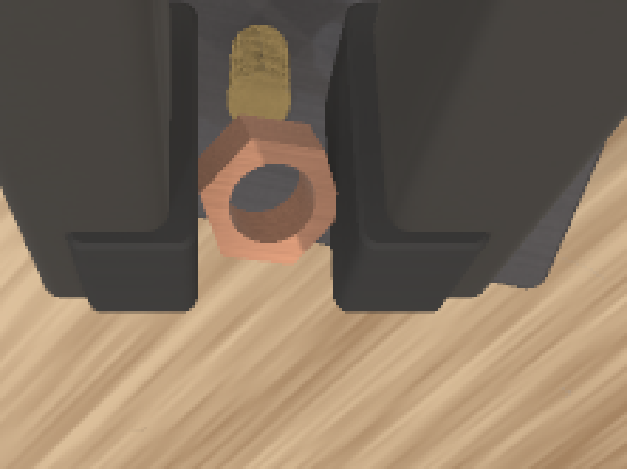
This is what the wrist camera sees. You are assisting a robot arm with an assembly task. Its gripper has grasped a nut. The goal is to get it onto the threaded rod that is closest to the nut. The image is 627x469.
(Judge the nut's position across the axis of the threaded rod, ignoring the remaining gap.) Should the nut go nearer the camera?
No
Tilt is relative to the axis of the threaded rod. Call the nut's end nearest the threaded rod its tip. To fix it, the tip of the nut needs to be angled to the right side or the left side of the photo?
It needs to be angled to the right side.
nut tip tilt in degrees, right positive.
-11.7
